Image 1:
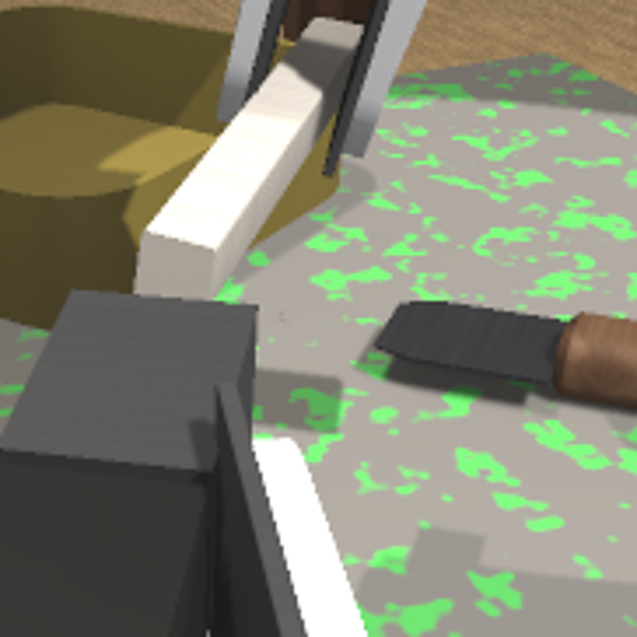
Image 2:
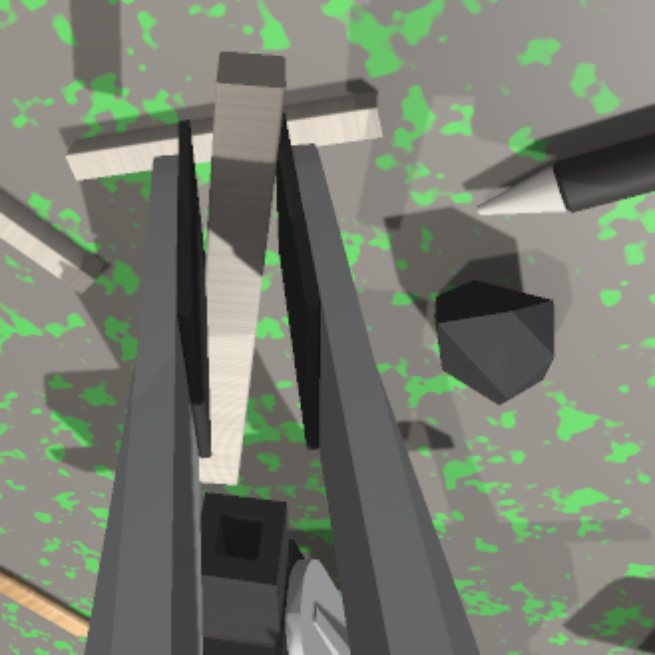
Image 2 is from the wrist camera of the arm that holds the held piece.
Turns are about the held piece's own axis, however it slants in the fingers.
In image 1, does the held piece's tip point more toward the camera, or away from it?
toward

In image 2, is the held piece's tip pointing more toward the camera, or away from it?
away

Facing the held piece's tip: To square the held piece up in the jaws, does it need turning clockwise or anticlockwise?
clockwise
